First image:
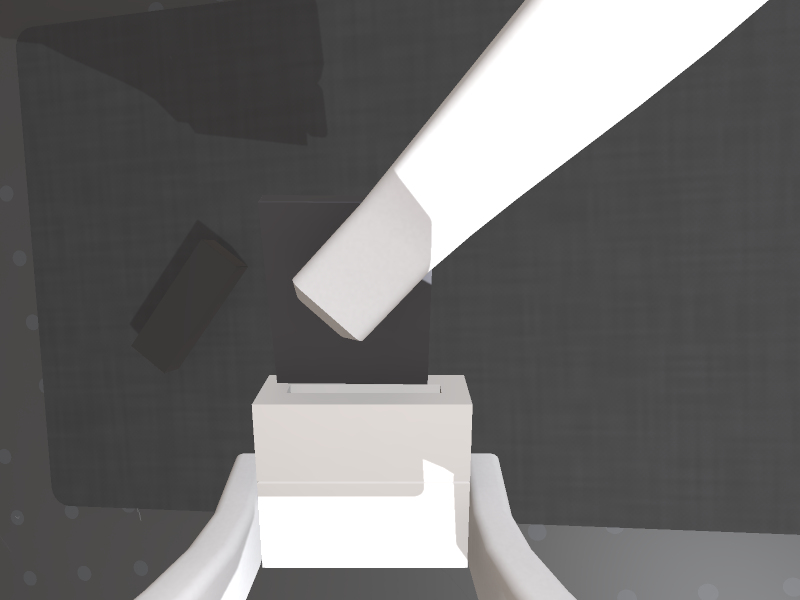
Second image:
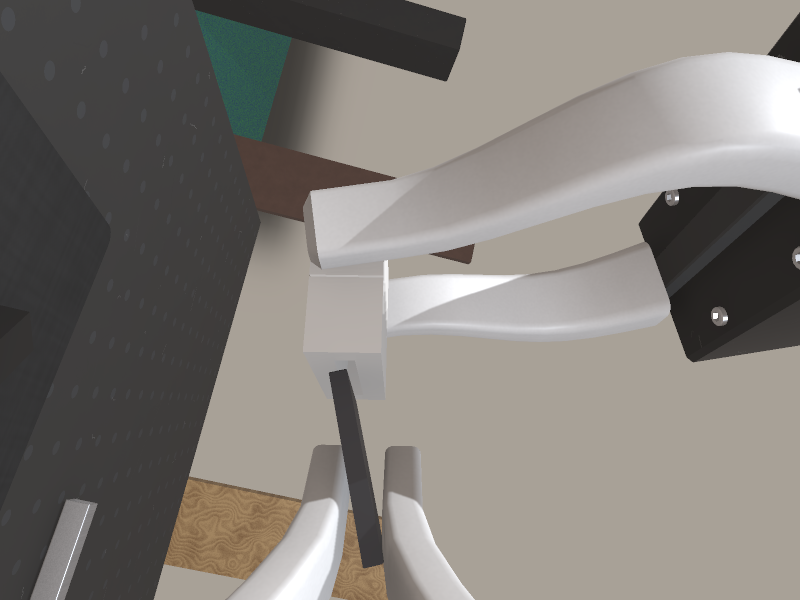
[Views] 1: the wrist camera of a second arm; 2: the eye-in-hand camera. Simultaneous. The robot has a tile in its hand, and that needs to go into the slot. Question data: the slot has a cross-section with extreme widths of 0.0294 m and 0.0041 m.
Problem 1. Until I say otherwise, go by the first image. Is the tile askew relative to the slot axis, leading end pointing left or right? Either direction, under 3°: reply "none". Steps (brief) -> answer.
Leading end at (353, 378)
30 mm back along its center line: (348, 233)
If it were straight, that would be at (349, 224)
The difference has a component of 1.3 px left
At about 5.68 px/mm, that's 1.3 / 5.68 = 0.2 mm
Its back end leans asin(0.2 / 30) = 0° that way
So: none
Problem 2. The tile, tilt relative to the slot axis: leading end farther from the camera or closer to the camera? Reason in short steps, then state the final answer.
If it were straight, the tile would be seen about 68° from end-on
It's seen about 55° from end-on
Its back end leans 68 - 55 = 13° closer to the camera, so its leading end points farther from the camera
So: farther
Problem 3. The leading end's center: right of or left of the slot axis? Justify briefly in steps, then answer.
Leading end at (353, 378), slot at (364, 388)
Gap along the axis ≈ 1.4 mm
Pushed straight in, it lands at (353, 385)
Its miss has a component of 11.3 px left
Scale that way ≈ 5.17 px/mm
Offset = 11.3 / 5.17 = 2.2 mm
So: left
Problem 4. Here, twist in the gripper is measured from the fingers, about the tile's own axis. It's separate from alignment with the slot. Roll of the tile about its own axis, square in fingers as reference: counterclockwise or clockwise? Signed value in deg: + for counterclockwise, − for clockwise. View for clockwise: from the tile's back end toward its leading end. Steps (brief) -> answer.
Across its leading end, its midline runs from (278, 378) to (427, 379)
Square in the fingers, that would run from (278, 378) to (427, 379)
So it's rolled about 0°
So: 0
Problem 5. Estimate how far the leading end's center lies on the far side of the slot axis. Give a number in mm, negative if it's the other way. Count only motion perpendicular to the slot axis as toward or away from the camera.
1.6
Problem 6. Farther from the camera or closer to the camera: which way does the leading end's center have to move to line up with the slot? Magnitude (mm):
closer, 1.6 mm
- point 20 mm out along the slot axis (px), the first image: (362, 287)
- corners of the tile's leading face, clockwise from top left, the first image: (280, 373), (426, 374), (427, 385), (277, 383)
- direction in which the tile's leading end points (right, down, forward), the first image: [-0.01, 0.89, 0.46]
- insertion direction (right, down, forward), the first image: [0.00, 0.97, 0.24]
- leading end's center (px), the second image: (343, 388)
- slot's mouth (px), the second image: (350, 379)
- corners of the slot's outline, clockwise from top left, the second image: (333, 360), (354, 360), (363, 394), (346, 394)
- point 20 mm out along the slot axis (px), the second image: (345, 474)
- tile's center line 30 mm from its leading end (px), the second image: (370, 530)
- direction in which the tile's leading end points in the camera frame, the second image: [-0.21, -0.90, 0.38]
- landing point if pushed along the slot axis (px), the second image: (344, 381)
